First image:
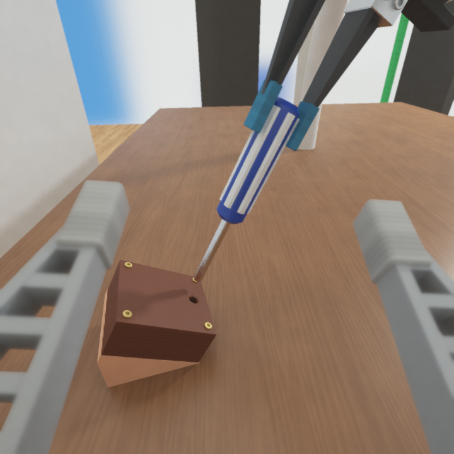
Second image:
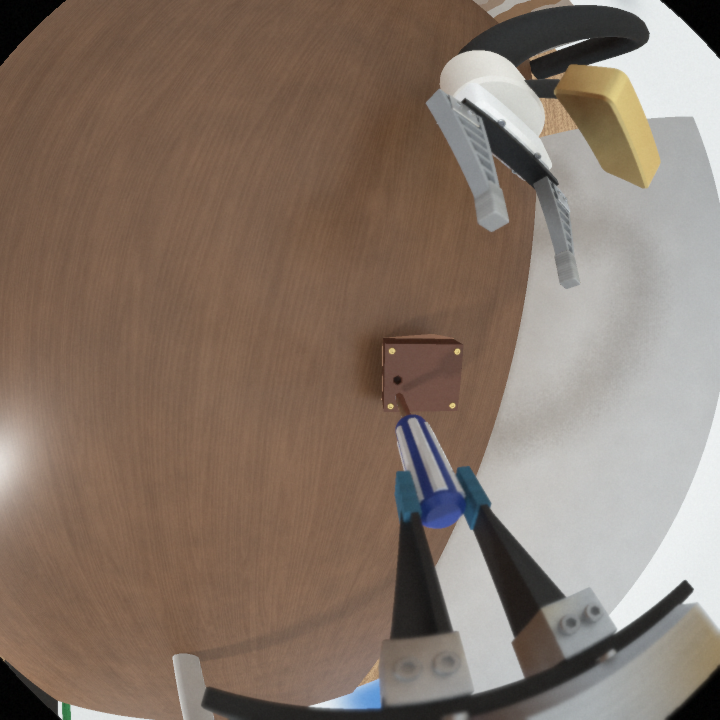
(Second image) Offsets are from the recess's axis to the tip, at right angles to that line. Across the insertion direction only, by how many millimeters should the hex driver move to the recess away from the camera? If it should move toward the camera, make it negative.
-9.6 mm

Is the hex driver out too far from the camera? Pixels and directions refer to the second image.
Yes

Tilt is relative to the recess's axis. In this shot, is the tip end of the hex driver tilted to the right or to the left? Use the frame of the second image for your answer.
It's tilted to the left.

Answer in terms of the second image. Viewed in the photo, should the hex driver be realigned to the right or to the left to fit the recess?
Right
